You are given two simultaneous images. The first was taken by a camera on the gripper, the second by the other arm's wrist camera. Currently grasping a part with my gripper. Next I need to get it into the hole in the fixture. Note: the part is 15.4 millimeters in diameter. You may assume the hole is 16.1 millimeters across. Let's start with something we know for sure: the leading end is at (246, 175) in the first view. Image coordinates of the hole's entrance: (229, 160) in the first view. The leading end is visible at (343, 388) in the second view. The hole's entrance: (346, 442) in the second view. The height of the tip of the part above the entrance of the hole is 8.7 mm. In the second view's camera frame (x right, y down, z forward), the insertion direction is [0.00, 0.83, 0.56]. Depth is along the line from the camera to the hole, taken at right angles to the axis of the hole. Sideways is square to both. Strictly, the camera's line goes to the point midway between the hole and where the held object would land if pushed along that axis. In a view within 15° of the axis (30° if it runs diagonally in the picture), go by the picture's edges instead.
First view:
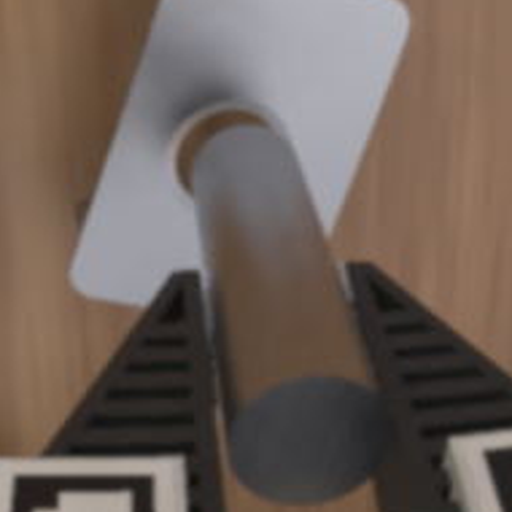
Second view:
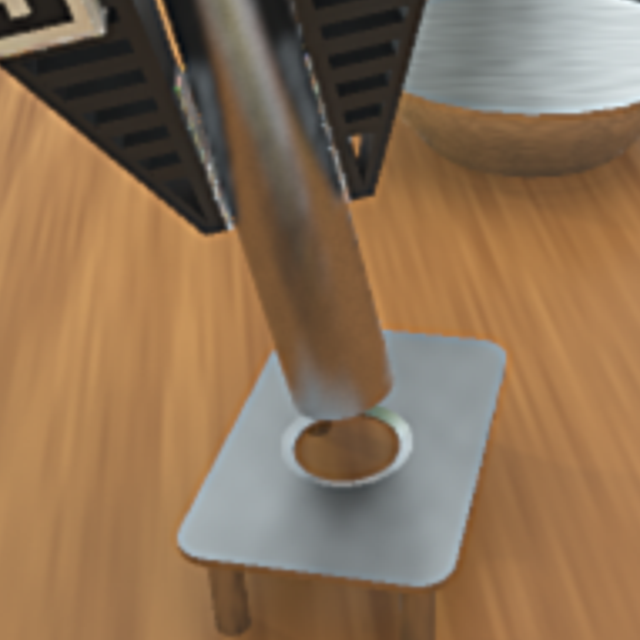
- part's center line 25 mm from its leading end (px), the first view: (265, 255)
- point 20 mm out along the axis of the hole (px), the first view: (268, 224)
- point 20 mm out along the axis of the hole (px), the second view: (339, 332)
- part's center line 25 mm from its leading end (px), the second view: (299, 241)
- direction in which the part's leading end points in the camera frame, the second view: [0.19, 0.84, 0.51]
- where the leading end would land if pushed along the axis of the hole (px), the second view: (346, 434)
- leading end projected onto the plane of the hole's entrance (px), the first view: (229, 149)
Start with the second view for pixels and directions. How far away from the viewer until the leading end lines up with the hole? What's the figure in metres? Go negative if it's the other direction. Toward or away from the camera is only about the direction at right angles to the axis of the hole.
-0.0019
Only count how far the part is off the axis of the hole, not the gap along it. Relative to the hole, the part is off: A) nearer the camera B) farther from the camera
B
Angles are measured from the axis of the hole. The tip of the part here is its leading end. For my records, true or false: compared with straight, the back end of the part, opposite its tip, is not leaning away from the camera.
False
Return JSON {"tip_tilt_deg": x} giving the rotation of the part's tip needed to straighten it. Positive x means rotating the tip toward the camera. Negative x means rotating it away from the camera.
{"tip_tilt_deg": -4}
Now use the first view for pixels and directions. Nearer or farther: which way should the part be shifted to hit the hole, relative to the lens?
Farther
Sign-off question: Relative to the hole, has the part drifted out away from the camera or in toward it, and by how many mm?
In toward the camera, 1.6 mm
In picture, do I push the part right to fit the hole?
No
